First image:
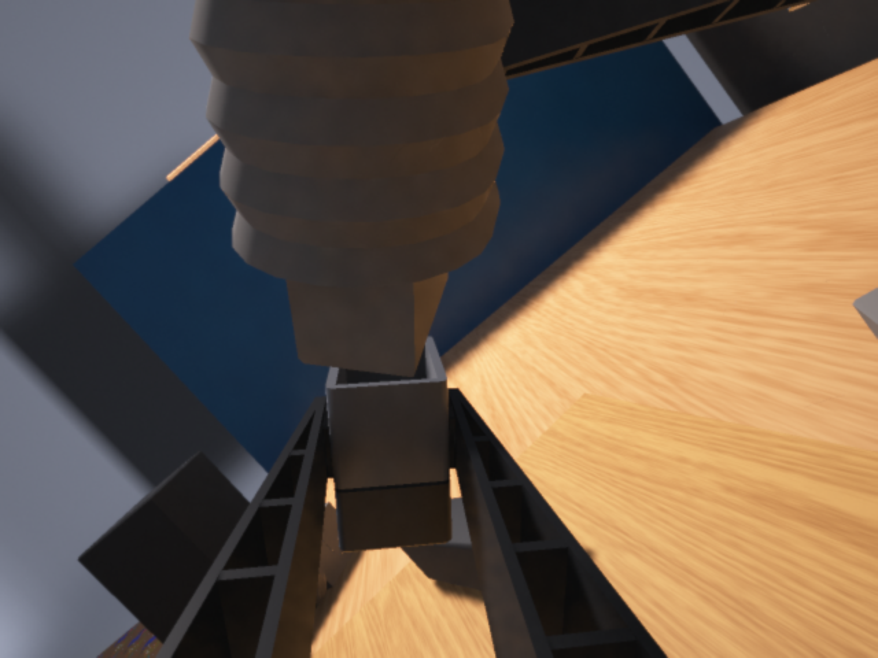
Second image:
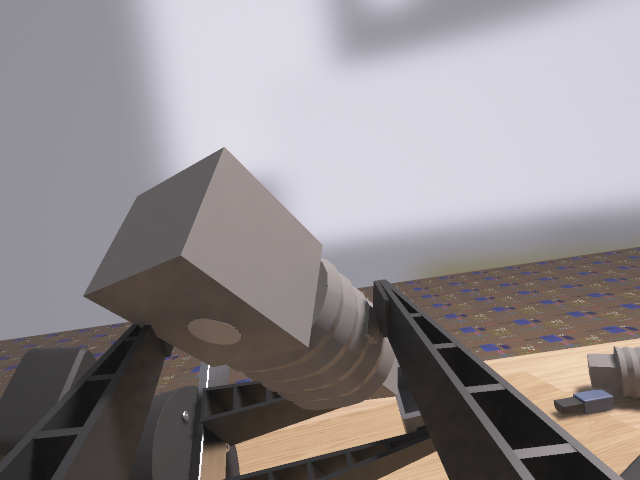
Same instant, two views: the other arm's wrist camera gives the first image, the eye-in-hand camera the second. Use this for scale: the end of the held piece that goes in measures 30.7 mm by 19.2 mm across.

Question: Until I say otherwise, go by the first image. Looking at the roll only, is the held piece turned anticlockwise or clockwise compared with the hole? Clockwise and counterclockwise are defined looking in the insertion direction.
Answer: clockwise
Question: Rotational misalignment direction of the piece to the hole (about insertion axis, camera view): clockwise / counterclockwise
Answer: clockwise
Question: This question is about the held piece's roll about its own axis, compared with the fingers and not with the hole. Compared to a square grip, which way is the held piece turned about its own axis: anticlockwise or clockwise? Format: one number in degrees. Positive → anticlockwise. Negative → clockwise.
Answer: -16
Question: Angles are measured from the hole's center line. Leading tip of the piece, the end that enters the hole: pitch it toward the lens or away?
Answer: Toward the lens
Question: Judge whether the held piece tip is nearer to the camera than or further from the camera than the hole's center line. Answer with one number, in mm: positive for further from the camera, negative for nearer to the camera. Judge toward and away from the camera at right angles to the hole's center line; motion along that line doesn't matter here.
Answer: -28
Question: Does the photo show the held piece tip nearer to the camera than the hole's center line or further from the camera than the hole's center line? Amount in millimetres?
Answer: nearer, 28 mm
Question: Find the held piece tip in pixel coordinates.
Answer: (381, 320)
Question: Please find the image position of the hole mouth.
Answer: (385, 358)
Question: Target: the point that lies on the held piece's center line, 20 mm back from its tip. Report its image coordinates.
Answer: (376, 218)
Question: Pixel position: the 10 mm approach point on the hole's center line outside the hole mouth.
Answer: (383, 317)
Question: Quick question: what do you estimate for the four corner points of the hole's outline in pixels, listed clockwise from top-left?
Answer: (343, 343), (424, 338), (437, 378), (335, 385)
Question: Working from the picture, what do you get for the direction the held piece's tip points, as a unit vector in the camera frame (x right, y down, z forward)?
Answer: [-0.01, 0.82, 0.57]
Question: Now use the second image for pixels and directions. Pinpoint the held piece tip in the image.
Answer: (364, 377)
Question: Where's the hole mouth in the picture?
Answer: (436, 381)
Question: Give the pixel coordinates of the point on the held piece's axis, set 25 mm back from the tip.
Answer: (331, 352)
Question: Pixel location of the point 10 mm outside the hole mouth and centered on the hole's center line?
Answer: (434, 368)
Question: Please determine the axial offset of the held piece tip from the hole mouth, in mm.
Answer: 16 mm
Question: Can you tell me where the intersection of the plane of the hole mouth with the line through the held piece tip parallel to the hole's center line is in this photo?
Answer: (371, 396)
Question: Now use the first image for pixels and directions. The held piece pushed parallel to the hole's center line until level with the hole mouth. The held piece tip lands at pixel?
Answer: (386, 402)
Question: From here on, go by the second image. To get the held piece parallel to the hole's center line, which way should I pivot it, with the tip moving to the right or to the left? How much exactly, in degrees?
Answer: left, 21°
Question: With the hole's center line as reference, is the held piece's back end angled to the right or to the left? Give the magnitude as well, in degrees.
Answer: left, 21°
